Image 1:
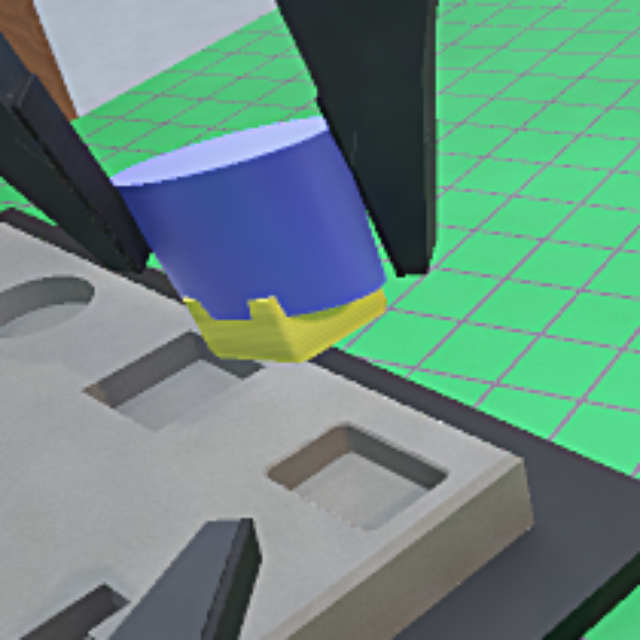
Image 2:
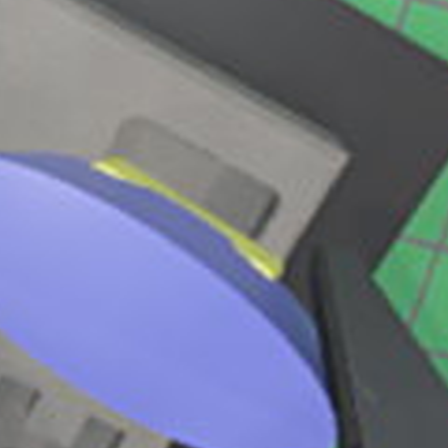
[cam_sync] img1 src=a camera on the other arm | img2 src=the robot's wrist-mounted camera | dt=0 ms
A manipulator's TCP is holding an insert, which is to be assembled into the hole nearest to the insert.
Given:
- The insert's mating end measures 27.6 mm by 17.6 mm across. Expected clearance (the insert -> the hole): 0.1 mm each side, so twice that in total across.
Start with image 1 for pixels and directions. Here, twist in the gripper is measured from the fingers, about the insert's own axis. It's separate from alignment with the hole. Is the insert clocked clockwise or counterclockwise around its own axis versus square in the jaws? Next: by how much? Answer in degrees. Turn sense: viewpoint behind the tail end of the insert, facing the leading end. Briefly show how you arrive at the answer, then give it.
Across its leading end, its midline runs from [255, 360] to [341, 308]
Square in the fingers, that would run from [276, 357] to [321, 311]
So it's rolled about 30° clockwise
Final answer: 30 degrees clockwise

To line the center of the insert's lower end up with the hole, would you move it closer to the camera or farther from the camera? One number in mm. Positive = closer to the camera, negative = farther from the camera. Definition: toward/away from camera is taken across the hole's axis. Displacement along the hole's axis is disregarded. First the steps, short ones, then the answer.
Image 1: leading end at [299, 333], hole at [354, 472]
Image 2: leading end at [168, 258], hole at [180, 204]
Let g be the gap along the axis, d the offset away from image 1's camera, and s the offset to the right in image 1
s ≈ -2.0 mm
In image 1 it looks 22.1 mm out along the axis: 0.82 g + 0.57 d = 22.1
In image 2 it looks 7.1 mm out along the axis: 0.28 g - 0.87 d - 0.4 s = 7.1
Solving: g = 26.1 mm, d = 1.2 mm
Final answer: 1.2

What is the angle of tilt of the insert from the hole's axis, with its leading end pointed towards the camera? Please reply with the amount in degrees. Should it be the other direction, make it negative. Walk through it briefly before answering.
If it were straight, the insert would be seen about 62° from end-on
It's seen about 76° from end-on
Its tail end leans 76 - 62 = 14° farther from the camera, so its leading end points closer to the camera
Final answer: 14

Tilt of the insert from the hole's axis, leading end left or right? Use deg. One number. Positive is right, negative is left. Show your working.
Leading end at [299, 333]
20 mm back along its center line: [237, 205]
If it were straight, that would be at [261, 208]
The difference has a component of 22.4 px left
At about 7.25 px/mm, that's 22.4 / 7.25 = 3.1 mm
Its tail end leans asin(3.1 / 20) = 9° that way, so its leading end points right
Final answer: 9
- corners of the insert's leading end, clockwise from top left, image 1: [214, 356], [298, 307], [390, 309], [301, 363]
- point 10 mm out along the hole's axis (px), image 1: [339, 422]
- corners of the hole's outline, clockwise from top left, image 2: [130, 114], [283, 197], [227, 288], [77, 211]
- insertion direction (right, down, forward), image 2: [0.00, -0.37, 0.93]
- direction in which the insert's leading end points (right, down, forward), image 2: [0.25, -0.24, 0.94]
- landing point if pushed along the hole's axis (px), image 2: [166, 204]
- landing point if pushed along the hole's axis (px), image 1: [341, 471]

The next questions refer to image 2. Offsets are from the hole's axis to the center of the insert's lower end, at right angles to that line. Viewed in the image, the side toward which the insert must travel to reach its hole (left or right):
Right

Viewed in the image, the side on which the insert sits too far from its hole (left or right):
Left
